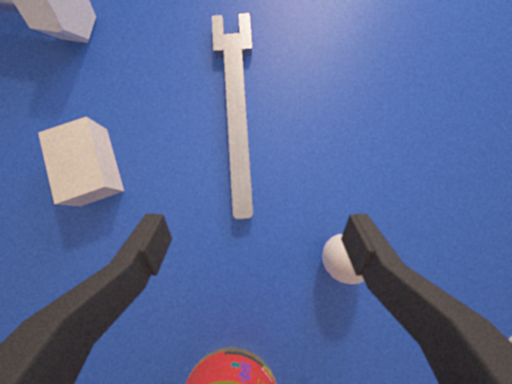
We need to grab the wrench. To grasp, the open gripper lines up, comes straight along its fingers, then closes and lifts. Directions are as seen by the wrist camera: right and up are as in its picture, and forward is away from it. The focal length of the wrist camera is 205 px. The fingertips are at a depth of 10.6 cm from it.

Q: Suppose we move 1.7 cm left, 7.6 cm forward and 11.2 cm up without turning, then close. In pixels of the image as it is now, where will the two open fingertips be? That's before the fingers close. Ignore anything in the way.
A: (185, 86) and (288, 86)

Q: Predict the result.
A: It's held firmly, and lifts cleanly.
